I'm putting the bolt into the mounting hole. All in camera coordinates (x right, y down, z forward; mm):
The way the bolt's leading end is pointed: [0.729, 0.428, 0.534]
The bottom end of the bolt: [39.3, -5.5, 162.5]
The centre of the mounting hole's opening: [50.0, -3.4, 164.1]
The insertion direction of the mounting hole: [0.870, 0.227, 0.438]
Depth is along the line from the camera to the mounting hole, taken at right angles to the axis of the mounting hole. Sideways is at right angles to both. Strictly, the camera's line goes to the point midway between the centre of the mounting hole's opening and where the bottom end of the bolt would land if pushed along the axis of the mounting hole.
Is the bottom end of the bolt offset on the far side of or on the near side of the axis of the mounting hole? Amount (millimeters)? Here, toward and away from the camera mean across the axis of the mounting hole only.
far side, 3.2 mm
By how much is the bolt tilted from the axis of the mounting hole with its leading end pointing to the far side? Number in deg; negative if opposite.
5.7
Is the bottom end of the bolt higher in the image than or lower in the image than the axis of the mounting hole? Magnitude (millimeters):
lower, 1.1 mm
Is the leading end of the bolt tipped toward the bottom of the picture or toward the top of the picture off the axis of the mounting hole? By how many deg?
down, 14.1°
